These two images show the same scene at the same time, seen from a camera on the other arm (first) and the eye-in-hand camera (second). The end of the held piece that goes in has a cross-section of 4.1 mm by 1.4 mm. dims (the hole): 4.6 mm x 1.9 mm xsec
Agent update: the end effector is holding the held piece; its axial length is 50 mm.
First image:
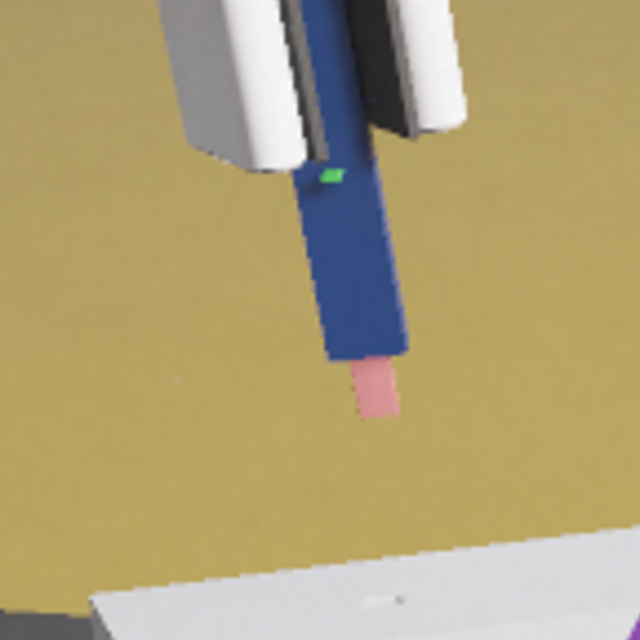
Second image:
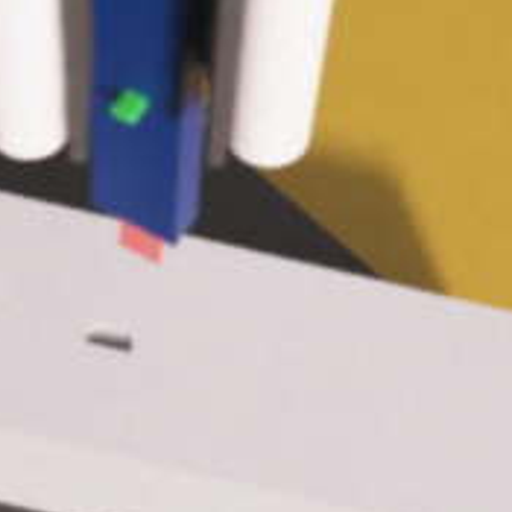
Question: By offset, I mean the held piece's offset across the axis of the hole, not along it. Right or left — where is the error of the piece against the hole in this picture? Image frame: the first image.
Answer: Right
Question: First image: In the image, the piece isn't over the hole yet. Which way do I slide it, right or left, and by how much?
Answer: Left, 0.8 mm
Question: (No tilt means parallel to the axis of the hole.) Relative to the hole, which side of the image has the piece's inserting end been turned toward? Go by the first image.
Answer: Right
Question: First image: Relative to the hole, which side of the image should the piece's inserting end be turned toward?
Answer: Left
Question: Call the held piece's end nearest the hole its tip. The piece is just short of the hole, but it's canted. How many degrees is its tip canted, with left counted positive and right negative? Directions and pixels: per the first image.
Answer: -7.1°
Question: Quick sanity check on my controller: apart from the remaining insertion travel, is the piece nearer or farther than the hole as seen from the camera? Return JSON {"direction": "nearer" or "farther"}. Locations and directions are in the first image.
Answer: {"direction": "nearer"}
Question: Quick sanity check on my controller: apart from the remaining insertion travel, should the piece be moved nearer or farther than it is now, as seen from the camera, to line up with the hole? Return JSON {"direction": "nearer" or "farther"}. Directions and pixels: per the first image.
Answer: {"direction": "farther"}
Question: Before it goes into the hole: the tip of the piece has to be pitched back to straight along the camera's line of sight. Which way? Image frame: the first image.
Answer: Toward the lens
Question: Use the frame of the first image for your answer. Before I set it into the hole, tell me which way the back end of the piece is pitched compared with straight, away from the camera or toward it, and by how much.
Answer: Toward the camera by 2.2°
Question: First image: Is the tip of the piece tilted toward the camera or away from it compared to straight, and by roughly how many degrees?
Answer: Away from the camera, 2.2°
